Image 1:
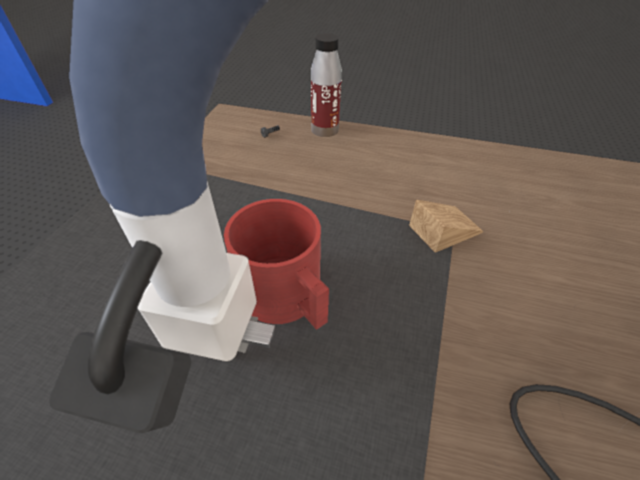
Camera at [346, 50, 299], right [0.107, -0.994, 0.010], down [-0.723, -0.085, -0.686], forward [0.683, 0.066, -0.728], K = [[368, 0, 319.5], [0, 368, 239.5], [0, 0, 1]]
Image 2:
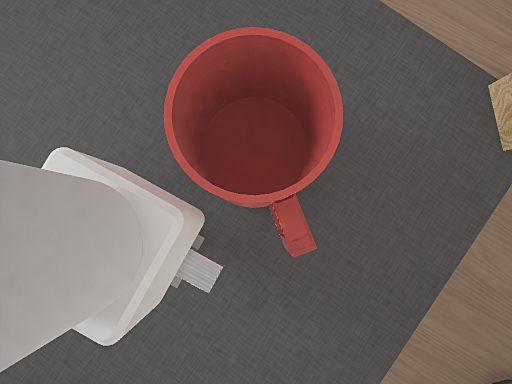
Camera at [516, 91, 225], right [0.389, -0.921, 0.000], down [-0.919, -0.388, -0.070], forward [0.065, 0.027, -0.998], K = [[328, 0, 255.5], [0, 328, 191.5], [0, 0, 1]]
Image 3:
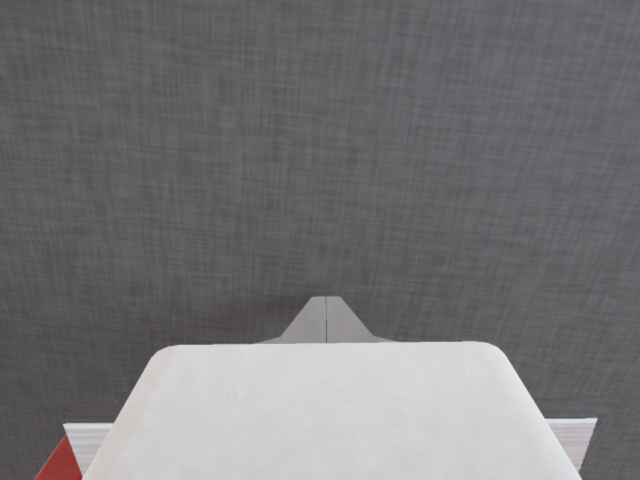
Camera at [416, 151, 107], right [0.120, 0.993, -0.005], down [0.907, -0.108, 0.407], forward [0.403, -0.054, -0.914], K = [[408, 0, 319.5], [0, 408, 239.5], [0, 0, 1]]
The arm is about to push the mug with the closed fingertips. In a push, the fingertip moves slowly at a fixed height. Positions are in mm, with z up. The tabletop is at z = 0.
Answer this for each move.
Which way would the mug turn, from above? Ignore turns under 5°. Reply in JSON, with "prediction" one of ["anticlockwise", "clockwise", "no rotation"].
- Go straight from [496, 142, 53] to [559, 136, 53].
{"prediction": "clockwise"}
